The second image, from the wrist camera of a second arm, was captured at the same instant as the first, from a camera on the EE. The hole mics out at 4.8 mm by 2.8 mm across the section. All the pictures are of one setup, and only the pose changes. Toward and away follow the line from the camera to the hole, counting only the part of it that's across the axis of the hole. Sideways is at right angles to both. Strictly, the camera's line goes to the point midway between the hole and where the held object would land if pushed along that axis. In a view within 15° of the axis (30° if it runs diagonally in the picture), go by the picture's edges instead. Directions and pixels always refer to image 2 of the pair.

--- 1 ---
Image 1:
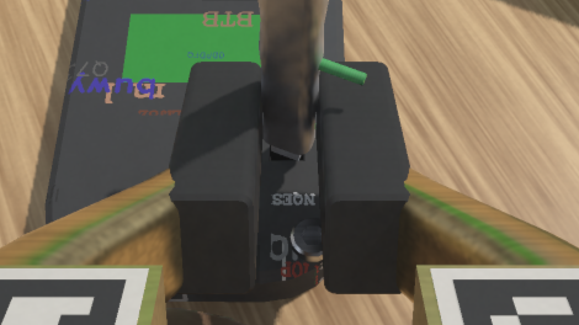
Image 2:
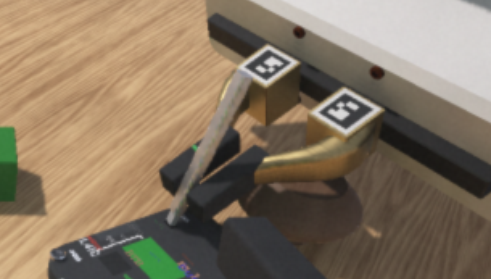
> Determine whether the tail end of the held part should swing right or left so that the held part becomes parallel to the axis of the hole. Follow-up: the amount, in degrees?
left, 7 degrees
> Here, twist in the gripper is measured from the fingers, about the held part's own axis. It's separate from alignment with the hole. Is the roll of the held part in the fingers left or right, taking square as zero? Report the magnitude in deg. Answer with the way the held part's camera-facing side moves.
left, 22 degrees
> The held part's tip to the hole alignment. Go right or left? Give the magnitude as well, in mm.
right, 0.1 mm
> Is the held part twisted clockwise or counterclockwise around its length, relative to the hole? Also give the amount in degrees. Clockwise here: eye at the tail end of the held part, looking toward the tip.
clockwise, 21 degrees
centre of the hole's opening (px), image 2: (170, 224)
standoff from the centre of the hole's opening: 0.5 mm

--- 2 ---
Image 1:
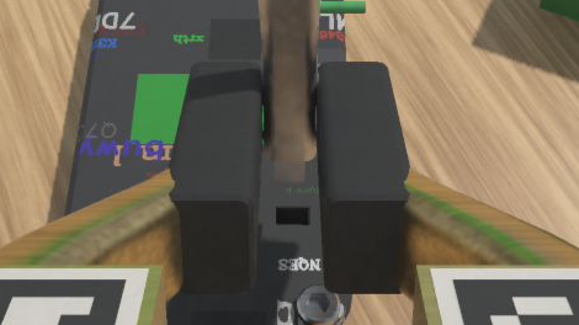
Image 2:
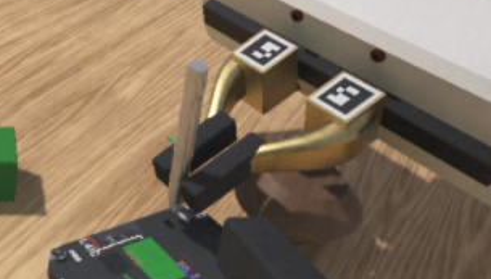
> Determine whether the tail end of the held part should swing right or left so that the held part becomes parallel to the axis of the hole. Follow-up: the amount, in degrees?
right, 6 degrees
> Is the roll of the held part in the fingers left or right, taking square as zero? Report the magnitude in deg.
0 degrees
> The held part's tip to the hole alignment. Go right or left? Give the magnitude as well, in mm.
right, 0.4 mm
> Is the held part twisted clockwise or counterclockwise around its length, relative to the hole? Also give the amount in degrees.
0 degrees
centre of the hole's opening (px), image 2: (170, 224)
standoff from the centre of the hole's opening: 8.5 mm

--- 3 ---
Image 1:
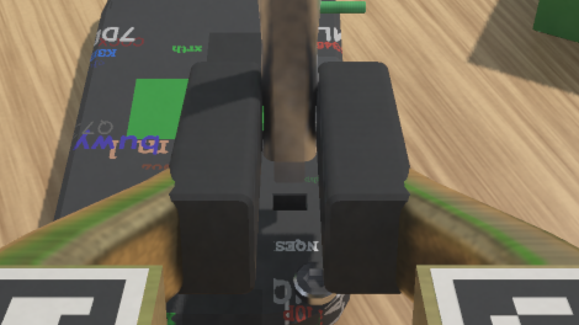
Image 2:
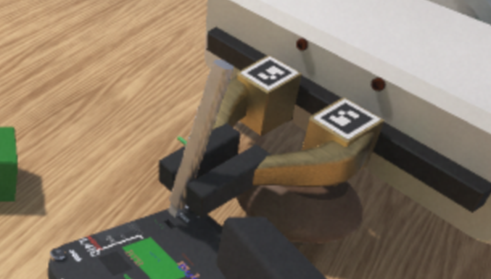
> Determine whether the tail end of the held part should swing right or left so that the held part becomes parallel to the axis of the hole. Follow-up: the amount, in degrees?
0 degrees
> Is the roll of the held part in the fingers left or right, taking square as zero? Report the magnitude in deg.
0 degrees
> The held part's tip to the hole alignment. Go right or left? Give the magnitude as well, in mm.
0.0 mm
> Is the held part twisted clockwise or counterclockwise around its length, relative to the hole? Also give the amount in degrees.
0 degrees
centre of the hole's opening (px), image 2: (170, 224)
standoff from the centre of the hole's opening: 5.3 mm

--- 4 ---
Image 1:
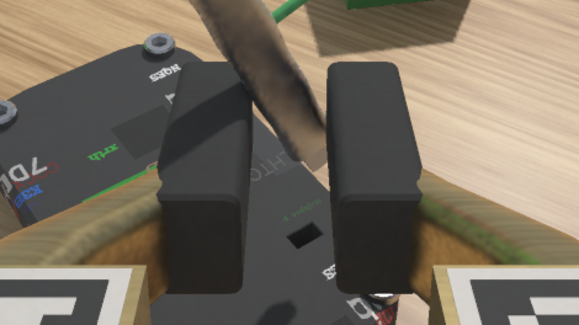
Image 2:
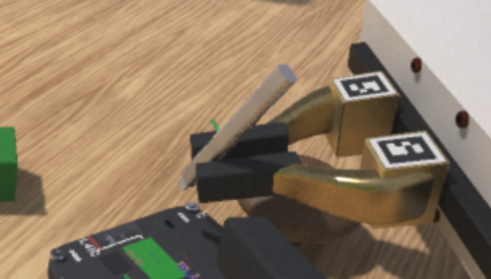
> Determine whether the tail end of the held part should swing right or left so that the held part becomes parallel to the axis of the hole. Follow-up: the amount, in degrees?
left, 17 degrees
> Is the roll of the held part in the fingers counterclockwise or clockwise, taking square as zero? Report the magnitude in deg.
counterclockwise, 33 degrees
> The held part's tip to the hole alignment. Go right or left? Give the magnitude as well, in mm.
right, 0.6 mm
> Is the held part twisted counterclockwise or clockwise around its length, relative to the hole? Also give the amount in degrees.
clockwise, 4 degrees
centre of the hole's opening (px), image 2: (170, 224)
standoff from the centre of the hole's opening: 17.2 mm

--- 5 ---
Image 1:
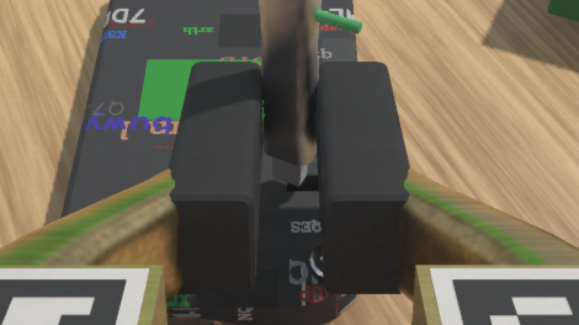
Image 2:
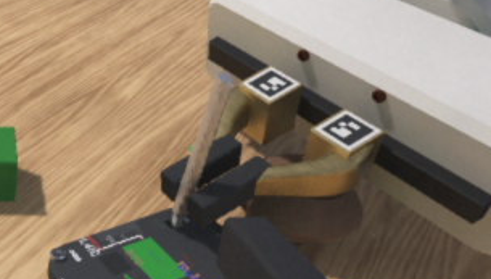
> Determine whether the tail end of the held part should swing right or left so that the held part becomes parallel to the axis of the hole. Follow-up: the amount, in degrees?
0 degrees
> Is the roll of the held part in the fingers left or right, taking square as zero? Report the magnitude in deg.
left, 25 degrees
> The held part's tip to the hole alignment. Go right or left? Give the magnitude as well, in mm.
left, 1.9 mm
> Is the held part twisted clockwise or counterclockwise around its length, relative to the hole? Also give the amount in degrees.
clockwise, 25 degrees
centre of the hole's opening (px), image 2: (170, 224)
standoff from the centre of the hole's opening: 1.6 mm
